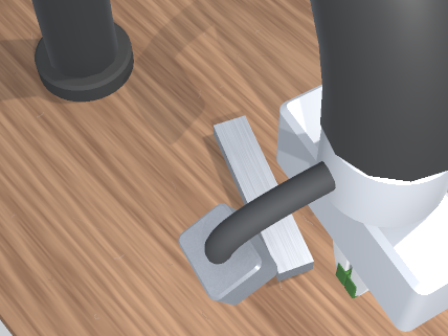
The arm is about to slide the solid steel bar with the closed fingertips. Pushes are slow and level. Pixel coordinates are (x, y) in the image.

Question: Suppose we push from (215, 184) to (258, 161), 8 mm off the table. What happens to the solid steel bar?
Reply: It slides, and turns clockwise by about 20° (seen from above).
